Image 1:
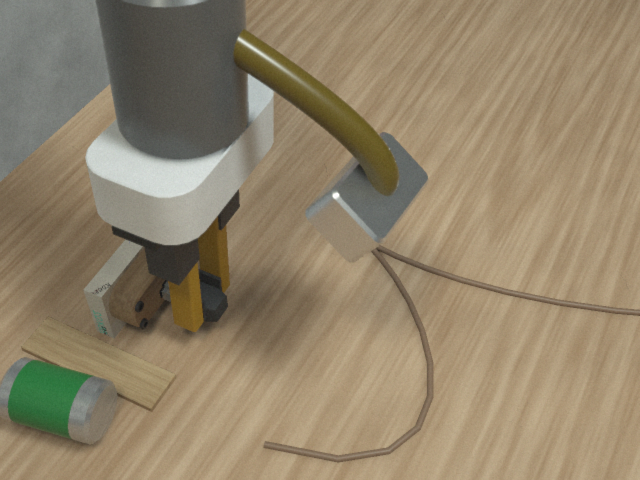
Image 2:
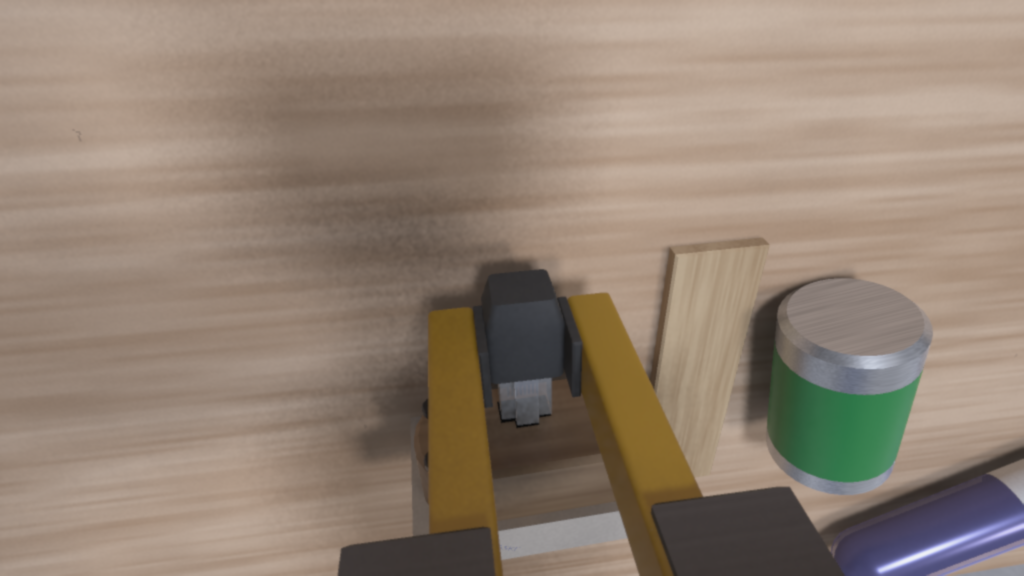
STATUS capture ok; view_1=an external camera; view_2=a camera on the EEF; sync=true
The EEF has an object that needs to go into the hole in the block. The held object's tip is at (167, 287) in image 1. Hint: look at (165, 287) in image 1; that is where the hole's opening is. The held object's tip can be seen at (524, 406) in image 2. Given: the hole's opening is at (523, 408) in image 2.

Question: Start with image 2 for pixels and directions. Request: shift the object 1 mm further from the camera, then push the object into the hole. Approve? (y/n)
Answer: Yes. It's already straight, so go ahead.
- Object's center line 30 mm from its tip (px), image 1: (213, 305)
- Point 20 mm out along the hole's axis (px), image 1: (196, 299)
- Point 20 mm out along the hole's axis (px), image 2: (520, 344)
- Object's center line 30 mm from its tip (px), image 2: (521, 307)
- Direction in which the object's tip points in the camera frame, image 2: [0.04, 0.80, 0.60]
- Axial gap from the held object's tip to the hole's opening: 1 mm
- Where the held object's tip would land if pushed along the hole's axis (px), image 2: (525, 410)
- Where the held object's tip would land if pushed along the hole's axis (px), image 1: (165, 287)
